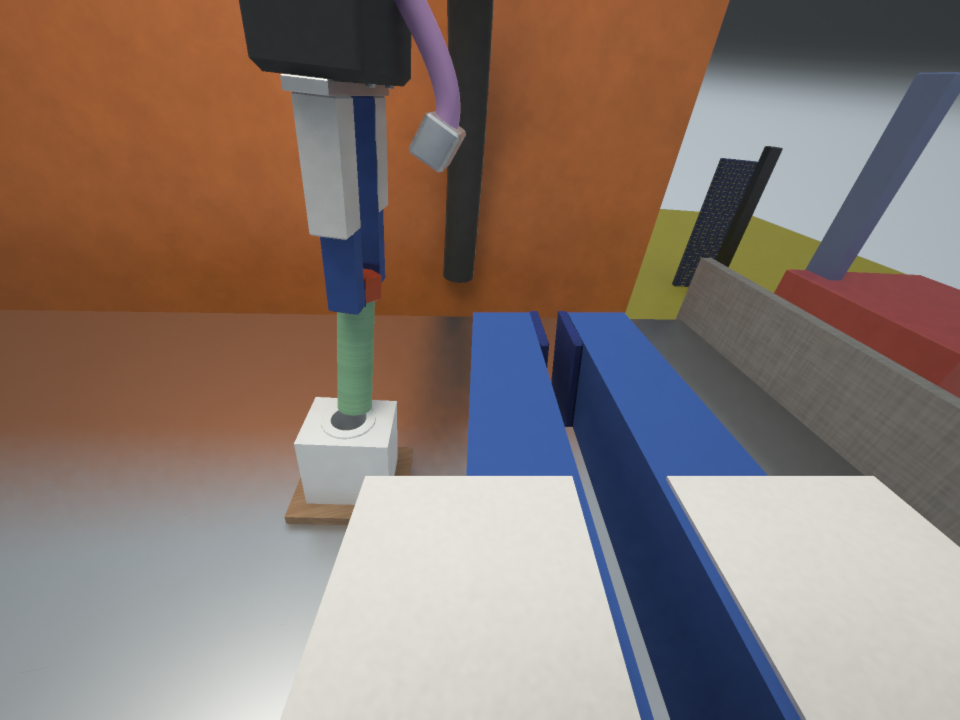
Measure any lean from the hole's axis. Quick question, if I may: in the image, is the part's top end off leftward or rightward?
It is off 4.7° rightward.
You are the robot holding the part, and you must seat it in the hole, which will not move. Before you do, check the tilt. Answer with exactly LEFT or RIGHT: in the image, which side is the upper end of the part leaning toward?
RIGHT
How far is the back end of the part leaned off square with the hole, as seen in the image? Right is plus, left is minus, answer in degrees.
4.7°
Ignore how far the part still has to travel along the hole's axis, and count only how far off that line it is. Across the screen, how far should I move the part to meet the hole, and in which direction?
5.4 mm to the left
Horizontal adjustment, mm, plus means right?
-5.4 mm
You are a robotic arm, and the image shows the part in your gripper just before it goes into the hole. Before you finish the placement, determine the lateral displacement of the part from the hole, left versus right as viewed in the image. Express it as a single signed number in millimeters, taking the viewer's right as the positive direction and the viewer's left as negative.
+5.4 mm
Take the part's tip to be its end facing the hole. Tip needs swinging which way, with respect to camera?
Away from the camera.
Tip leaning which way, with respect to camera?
Toward the camera.
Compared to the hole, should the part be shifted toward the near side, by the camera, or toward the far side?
Toward the near side, 8.6 mm.
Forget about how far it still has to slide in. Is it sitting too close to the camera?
No
